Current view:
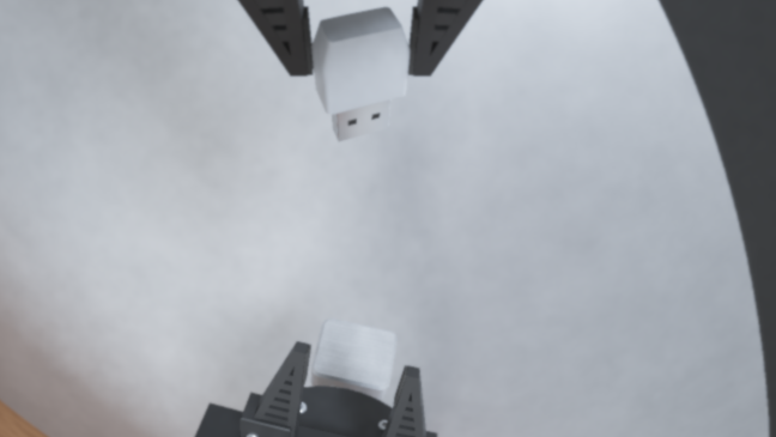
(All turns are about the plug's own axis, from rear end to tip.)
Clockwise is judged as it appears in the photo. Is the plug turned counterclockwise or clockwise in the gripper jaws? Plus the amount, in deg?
counterclockwise, 19 deg

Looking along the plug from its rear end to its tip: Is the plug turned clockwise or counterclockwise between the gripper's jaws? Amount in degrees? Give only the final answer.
counterclockwise, 19 deg

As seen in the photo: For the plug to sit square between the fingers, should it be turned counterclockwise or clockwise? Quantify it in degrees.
clockwise, 19 deg
